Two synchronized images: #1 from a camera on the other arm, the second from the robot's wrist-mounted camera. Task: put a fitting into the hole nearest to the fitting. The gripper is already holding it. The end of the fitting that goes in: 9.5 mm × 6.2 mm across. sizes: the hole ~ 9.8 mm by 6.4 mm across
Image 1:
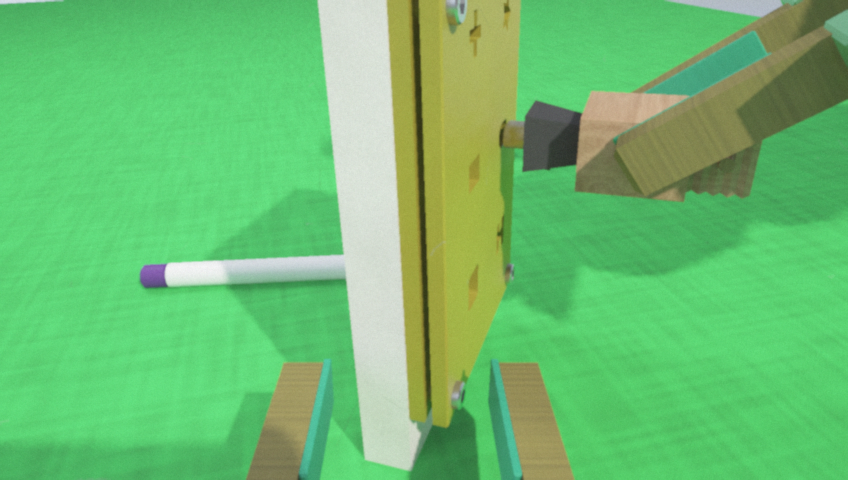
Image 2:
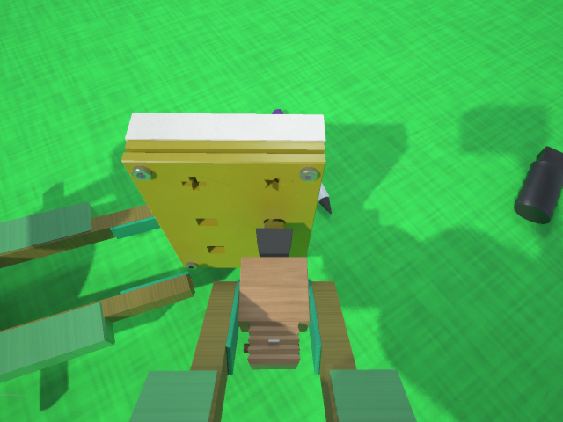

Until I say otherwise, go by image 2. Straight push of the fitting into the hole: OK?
Yes. It's lined up and straight, so push it straight in.
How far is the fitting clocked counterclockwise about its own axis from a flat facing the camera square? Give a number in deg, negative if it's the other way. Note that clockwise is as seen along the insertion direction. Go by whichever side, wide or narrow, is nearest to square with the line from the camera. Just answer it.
0
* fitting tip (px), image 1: (506, 133)
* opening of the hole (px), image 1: (503, 133)
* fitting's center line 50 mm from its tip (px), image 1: (714, 148)
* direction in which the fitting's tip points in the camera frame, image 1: [-0.95, -0.12, 0.30]
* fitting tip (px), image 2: (274, 224)
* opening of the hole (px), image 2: (274, 222)
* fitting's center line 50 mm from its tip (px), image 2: (273, 342)
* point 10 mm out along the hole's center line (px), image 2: (274, 242)
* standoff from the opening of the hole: 1.0 mm
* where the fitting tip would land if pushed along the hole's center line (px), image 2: (274, 222)
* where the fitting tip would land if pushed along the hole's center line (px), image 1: (503, 133)
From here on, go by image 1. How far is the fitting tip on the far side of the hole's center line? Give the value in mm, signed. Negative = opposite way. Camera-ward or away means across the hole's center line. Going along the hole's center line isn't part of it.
0.0
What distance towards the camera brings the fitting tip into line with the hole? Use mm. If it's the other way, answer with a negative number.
0.0
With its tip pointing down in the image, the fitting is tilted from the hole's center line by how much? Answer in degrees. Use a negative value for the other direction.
0
